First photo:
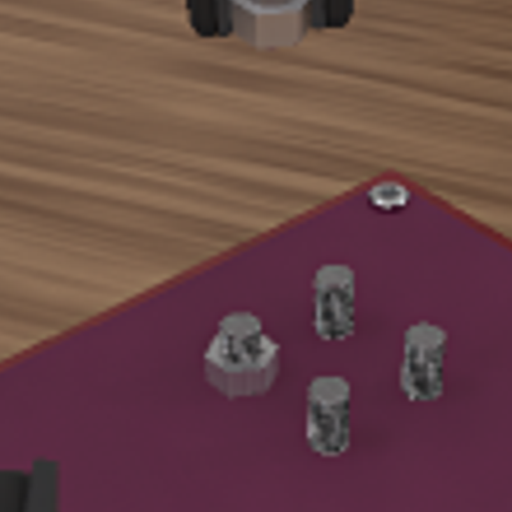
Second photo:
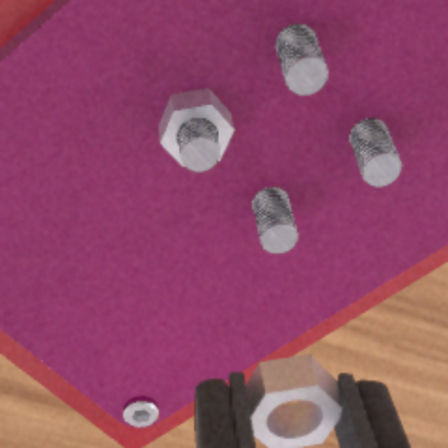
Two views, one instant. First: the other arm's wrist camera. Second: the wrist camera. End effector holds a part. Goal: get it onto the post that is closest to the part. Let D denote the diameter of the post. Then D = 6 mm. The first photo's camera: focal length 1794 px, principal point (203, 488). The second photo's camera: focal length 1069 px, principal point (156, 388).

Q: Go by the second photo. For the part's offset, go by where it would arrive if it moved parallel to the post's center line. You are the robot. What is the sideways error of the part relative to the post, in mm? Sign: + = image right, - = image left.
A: +5.4 mm
